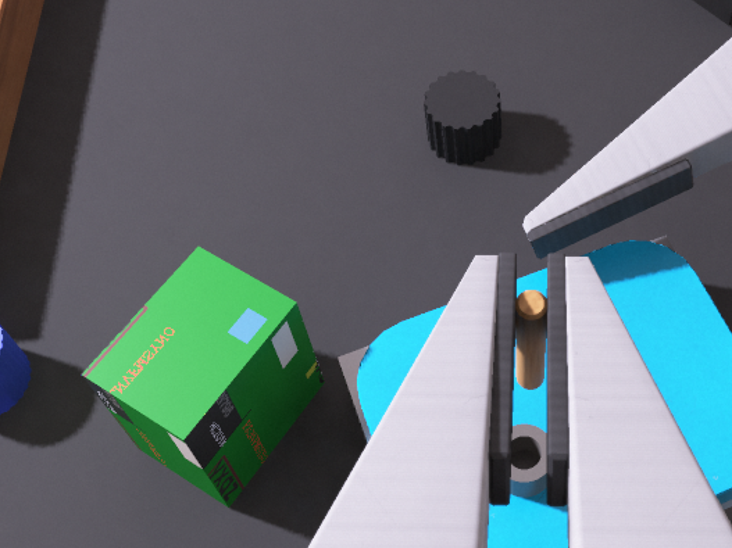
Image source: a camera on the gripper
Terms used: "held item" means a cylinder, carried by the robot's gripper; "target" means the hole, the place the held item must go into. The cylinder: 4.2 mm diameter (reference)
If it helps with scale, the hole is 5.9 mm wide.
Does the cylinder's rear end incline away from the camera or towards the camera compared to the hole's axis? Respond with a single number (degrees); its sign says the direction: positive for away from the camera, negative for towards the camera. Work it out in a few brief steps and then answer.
If it were straight, the cylinder would be seen about 25° from end-on
It's seen about 20° from end-on
Its rear end leans 25 - 20 = 5° towards the camera, so its tip points away from the camera
Answer: -5
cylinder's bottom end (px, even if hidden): [530, 377]
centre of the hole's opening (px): [524, 452]
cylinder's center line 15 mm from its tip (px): [530, 339]
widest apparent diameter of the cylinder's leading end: 22 px
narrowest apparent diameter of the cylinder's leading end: 21 px
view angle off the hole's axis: 21 degrees
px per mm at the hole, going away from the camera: 5.7
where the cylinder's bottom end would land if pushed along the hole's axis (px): [529, 447]
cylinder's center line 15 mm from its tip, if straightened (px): [530, 331]
